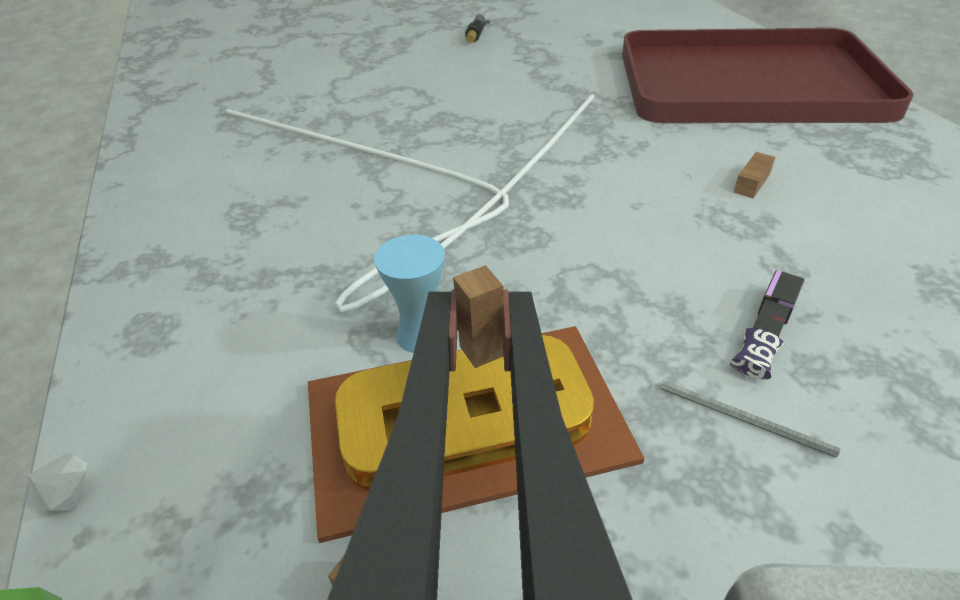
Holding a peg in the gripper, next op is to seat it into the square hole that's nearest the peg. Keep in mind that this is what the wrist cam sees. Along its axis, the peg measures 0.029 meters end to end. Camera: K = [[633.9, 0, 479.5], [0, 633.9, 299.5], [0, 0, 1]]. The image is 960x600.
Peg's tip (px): [482, 351]
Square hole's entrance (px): [482, 401]
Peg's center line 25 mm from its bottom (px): [478, 291]
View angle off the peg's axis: 43°

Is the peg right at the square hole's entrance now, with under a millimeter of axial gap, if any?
No
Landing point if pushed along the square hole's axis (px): [485, 408]

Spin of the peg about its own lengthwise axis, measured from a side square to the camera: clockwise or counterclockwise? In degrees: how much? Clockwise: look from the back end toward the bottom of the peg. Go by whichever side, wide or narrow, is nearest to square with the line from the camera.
Counterclockwise, 25°

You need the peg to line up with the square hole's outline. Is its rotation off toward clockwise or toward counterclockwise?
It's off toward counterclockwise.

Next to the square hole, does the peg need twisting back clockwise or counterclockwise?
clockwise

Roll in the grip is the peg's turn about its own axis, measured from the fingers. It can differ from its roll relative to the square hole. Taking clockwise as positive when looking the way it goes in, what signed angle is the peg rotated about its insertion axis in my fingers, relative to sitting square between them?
-28°

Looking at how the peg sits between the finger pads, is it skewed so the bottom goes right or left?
Right

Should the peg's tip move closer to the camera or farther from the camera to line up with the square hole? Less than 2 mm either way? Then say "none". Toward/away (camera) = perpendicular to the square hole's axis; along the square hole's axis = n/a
Farther

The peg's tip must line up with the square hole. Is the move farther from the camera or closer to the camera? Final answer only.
Farther
